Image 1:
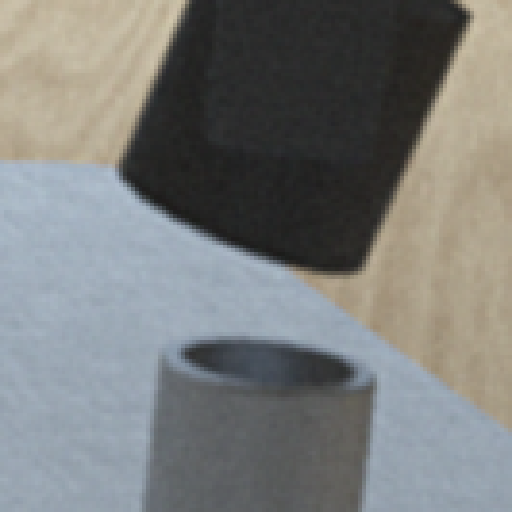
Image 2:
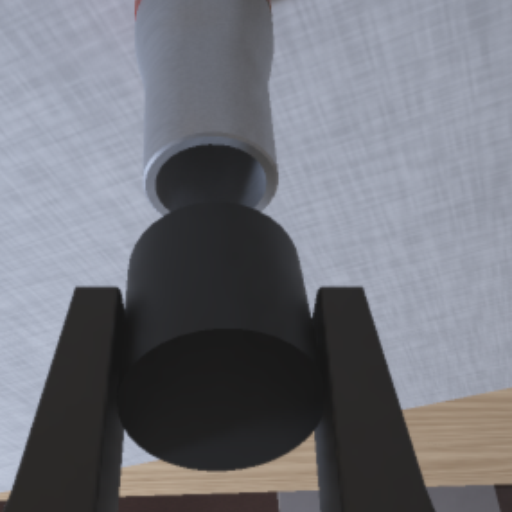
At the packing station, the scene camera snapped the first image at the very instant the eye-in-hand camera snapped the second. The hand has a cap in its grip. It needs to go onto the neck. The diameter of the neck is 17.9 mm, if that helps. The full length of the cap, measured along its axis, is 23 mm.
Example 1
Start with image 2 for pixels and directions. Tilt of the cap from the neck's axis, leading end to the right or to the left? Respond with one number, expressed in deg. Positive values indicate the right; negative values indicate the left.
-1
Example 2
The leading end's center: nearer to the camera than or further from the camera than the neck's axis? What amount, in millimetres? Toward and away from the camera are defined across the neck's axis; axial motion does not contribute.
4 mm further
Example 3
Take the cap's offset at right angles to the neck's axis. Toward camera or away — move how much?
4 mm toward the camera.
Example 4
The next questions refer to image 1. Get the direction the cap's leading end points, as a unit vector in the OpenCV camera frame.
[-0.35, 0.90, 0.26]
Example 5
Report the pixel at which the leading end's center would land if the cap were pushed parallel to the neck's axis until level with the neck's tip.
(223, 357)
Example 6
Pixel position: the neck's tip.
(268, 362)
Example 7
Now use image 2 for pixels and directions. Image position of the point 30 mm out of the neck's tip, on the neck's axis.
(220, 388)
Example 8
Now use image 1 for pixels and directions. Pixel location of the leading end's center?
(239, 219)
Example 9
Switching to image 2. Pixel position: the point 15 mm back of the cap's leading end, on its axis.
(219, 356)
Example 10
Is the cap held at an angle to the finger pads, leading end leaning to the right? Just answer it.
No
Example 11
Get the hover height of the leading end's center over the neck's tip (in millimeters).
12
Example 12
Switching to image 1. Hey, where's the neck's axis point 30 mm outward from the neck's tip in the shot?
(309, 6)
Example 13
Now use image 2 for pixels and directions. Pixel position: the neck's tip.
(210, 186)
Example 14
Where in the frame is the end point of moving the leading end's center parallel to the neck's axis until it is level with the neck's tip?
(211, 205)
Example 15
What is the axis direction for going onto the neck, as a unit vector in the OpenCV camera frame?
[-0.04, -0.85, 0.53]
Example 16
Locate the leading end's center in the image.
(214, 274)
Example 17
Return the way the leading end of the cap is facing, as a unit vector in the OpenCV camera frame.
[-0.04, -0.67, 0.74]
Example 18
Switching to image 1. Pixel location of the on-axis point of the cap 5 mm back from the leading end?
(262, 164)
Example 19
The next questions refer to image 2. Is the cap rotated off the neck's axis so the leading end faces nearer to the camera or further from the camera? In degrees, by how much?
16 degrees further
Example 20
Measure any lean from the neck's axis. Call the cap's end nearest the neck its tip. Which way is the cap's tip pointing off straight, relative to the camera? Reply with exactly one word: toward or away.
away
